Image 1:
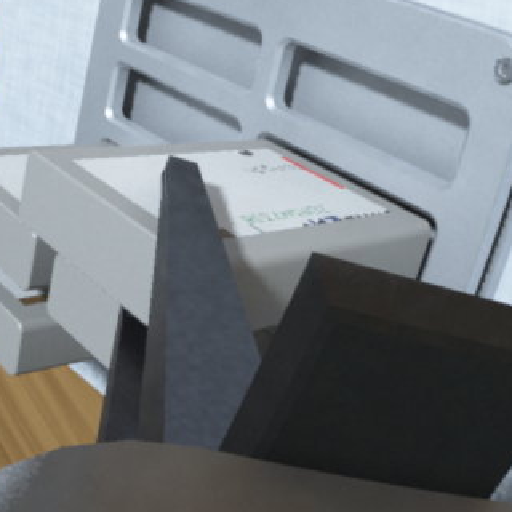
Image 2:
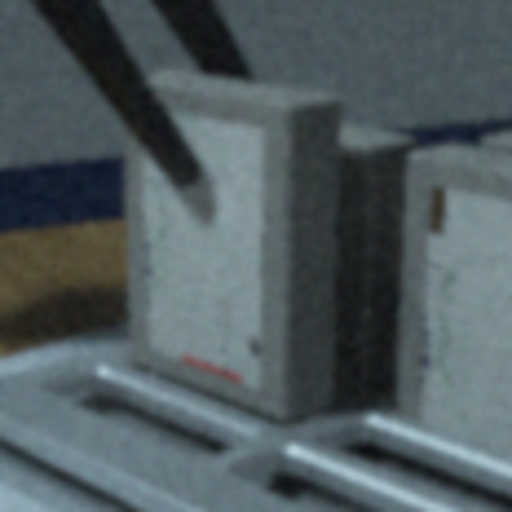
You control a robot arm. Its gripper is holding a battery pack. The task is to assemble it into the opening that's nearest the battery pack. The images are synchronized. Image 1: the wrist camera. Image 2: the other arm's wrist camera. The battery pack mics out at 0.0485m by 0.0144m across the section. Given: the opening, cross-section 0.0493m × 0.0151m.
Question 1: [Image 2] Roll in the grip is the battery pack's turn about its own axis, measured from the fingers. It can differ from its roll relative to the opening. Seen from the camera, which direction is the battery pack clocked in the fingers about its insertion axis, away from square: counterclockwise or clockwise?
counterclockwise
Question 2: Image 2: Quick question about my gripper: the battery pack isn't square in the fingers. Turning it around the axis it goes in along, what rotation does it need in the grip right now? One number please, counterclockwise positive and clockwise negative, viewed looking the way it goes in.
-8°
